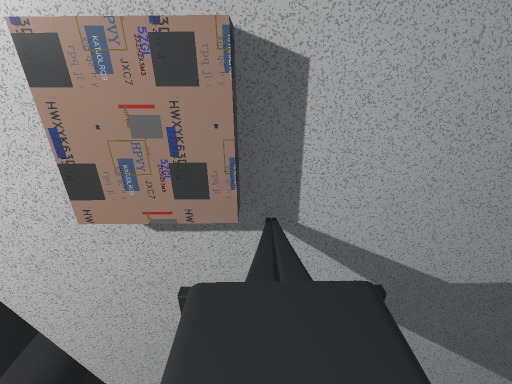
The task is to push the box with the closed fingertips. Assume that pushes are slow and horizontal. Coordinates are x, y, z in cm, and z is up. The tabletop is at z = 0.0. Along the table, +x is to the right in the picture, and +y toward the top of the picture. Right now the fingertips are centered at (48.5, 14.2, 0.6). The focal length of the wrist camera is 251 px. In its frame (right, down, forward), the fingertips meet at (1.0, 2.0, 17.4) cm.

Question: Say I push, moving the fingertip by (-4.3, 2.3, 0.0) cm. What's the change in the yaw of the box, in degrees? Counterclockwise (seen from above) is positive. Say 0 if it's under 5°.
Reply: -16

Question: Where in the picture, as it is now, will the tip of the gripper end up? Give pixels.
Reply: (205, 190)

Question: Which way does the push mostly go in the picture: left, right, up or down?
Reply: left

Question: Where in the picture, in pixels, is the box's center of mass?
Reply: (150, 132)

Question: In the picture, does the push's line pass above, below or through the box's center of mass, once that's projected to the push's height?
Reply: Below it
